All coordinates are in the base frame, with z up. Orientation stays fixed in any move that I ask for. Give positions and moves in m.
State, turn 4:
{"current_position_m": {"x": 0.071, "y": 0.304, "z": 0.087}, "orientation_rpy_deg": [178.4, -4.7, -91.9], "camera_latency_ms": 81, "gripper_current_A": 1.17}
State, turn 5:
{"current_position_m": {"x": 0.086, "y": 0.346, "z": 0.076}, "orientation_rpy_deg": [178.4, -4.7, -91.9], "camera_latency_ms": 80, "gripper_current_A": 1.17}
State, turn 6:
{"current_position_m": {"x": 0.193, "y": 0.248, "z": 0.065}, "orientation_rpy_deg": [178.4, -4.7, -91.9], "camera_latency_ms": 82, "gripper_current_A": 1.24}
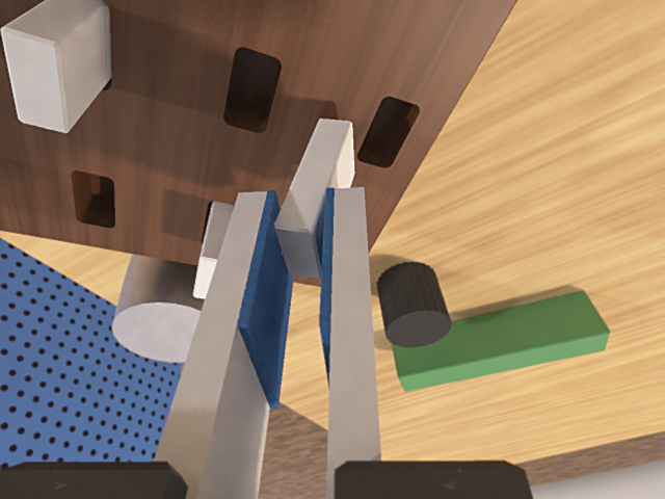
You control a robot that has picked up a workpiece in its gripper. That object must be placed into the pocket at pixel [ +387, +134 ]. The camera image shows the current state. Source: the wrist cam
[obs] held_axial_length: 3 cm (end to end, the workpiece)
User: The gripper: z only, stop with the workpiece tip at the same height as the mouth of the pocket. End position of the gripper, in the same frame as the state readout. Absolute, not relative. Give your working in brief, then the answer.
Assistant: Now at {"x": 0.193, "y": 0.248, "z": 0.065}
Move by {"x": 0.000, "y": 0.000, "z": -0.003}
x: 0.193 + 0.000 = 0.193
y: 0.248 + 0.000 = 0.248
z: 0.065 - 0.003 = 0.062
Final answer: {"x": 0.193, "y": 0.248, "z": 0.062}
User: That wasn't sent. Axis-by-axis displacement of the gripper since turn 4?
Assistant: {"x": 0.122, "y": -0.056, "z": -0.022}
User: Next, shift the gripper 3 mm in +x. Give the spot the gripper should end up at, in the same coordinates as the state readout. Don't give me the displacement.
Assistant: {"x": 0.196, "y": 0.248, "z": 0.065}
